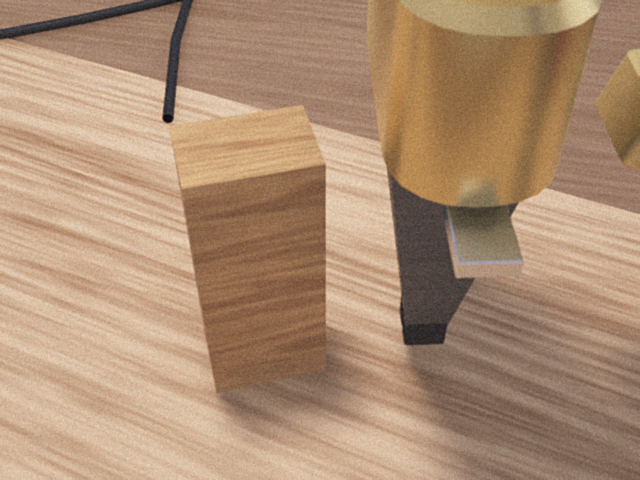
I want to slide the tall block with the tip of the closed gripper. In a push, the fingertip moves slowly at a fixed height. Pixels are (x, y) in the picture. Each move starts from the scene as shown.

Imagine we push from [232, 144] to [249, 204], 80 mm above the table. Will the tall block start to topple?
Yes

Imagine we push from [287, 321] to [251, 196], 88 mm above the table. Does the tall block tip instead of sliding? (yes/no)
yes
